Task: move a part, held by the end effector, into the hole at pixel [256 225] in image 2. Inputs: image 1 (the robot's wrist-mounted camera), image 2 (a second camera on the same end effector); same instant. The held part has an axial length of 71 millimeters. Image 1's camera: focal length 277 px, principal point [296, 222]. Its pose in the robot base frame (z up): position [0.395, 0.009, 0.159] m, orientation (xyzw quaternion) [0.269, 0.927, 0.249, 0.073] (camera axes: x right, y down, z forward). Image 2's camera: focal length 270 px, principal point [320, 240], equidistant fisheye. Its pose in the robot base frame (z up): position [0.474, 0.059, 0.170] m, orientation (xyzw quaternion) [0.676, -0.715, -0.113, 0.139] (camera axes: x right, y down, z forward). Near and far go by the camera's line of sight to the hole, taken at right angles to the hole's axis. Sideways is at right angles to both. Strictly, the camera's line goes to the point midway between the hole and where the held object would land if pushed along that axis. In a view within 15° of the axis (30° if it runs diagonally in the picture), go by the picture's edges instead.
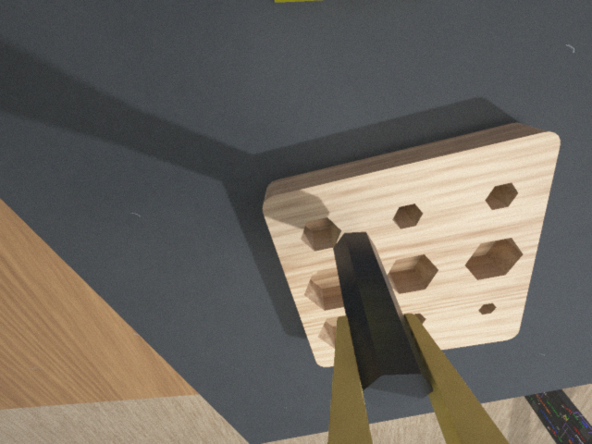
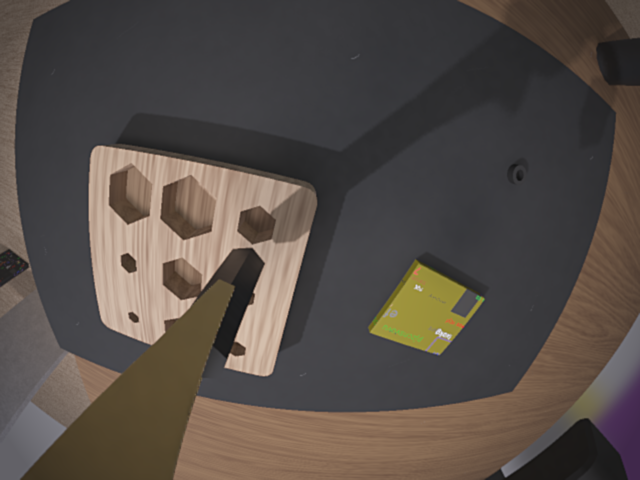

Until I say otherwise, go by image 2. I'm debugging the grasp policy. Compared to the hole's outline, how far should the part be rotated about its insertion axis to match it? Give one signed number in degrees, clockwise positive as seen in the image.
-11°
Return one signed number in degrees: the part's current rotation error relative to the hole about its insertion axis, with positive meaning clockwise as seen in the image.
11
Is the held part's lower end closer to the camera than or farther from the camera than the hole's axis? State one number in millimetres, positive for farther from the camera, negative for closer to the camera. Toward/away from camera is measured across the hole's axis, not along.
15.5
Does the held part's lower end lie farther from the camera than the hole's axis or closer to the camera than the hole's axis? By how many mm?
15.5 mm farther
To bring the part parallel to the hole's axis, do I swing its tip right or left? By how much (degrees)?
2° left
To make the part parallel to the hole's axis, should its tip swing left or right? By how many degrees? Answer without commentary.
2° left
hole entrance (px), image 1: [320, 235]
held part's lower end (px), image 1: [354, 247]
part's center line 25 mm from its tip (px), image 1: [364, 282]
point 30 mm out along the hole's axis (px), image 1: [325, 268]
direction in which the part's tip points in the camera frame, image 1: [0.00, -0.53, 0.85]
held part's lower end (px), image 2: [245, 264]
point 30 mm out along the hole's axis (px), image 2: [245, 244]
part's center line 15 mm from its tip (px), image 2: [238, 277]
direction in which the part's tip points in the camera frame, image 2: [-0.01, -0.34, 0.94]
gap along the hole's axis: 18.6 mm
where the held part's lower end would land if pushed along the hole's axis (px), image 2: [251, 250]
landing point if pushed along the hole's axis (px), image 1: [348, 228]
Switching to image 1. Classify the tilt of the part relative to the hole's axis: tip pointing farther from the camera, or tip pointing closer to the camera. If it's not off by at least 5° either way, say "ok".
ok
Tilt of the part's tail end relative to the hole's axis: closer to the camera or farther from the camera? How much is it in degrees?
2° farther
